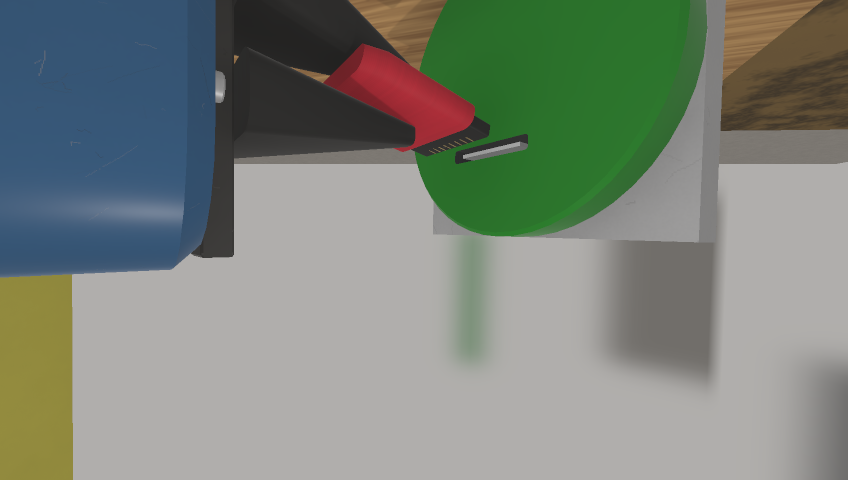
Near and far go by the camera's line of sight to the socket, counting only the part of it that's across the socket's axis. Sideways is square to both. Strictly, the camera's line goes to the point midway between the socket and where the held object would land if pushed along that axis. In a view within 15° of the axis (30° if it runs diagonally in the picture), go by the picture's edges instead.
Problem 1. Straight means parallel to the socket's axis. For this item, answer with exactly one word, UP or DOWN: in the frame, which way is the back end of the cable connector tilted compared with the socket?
UP

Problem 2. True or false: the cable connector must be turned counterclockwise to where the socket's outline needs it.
False

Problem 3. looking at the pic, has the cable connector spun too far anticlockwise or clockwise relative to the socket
anticlockwise

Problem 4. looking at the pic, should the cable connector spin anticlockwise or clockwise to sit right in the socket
clockwise

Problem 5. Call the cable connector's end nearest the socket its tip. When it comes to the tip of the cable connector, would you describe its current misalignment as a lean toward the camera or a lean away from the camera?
Toward

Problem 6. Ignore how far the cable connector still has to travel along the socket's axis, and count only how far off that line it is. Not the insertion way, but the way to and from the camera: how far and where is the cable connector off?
8.7 mm too far from the camera

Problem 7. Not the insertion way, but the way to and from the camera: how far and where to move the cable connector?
8.7 mm closer to the camera
